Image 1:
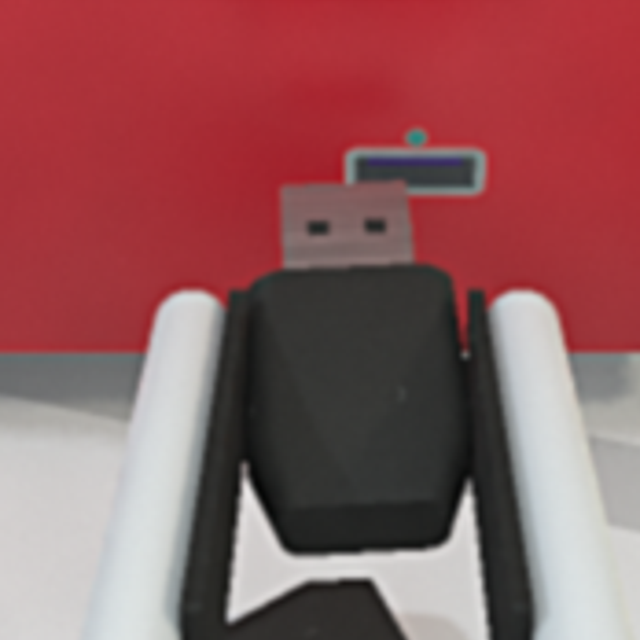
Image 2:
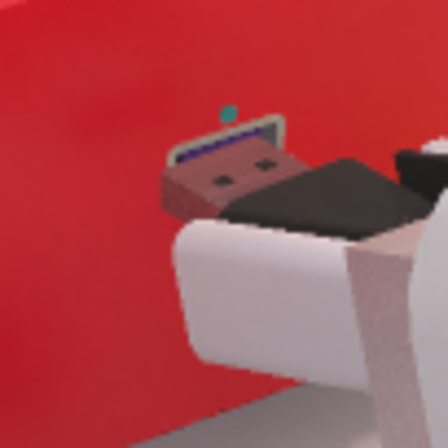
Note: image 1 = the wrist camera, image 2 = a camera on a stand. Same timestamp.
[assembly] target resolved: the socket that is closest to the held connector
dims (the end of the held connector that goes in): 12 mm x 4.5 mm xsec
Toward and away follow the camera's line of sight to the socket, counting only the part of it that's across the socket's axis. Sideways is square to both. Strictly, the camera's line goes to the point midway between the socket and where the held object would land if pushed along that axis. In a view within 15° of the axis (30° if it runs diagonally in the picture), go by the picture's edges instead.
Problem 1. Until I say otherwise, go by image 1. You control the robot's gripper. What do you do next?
Swing the held connector's rear end 3° left, pivoting on its leading end. Shift the held connector 7.1 mm right and 4.4 mm away from the camera. Then push it straight in.

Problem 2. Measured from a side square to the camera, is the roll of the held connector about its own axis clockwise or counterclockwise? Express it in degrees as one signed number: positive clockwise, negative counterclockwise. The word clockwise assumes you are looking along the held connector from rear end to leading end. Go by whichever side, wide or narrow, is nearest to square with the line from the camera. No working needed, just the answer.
+2
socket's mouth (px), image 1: [415, 172]
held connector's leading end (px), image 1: [343, 197]
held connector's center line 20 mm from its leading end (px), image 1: [355, 374]
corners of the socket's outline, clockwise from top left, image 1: [354, 155], [476, 155], [474, 188], [354, 188]
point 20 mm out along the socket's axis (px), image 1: [422, 339]
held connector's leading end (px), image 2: [208, 171]
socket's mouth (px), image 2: [225, 158]
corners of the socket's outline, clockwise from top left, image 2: [175, 154], [276, 121], [275, 162], [174, 196]
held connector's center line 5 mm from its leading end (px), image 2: [240, 190]
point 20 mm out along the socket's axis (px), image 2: [344, 244]
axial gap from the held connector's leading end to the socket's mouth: 7.1 mm
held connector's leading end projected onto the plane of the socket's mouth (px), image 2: [166, 141]
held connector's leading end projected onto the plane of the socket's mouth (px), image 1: [344, 143]
